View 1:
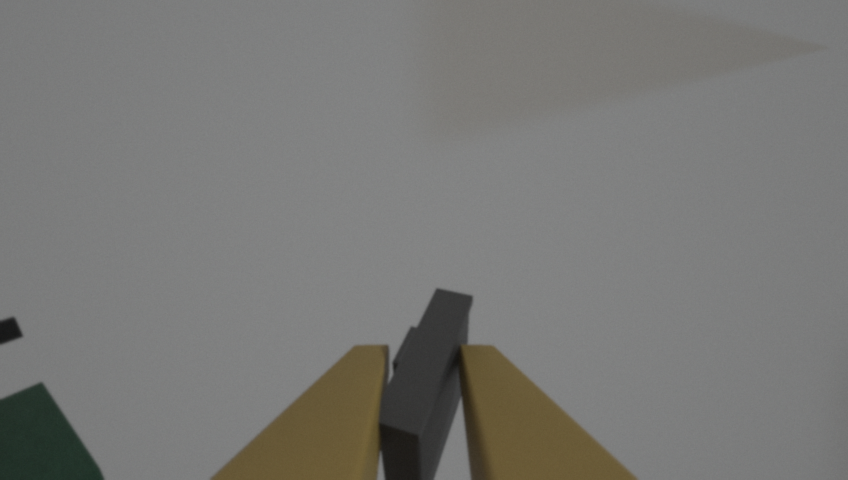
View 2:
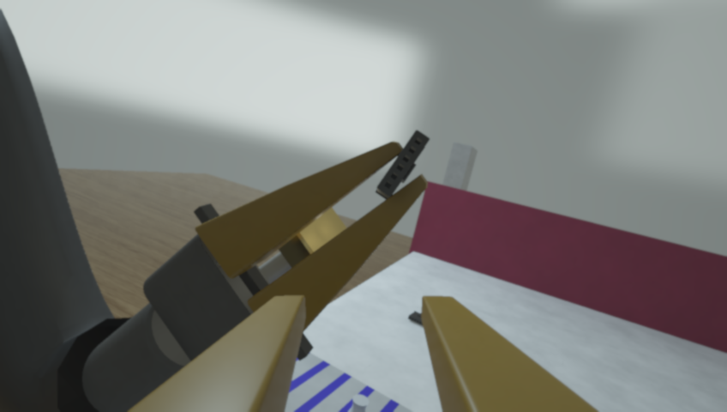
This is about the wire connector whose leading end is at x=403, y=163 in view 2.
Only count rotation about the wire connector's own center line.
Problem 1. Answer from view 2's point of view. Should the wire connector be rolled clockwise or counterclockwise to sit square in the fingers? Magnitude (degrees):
19° clockwise
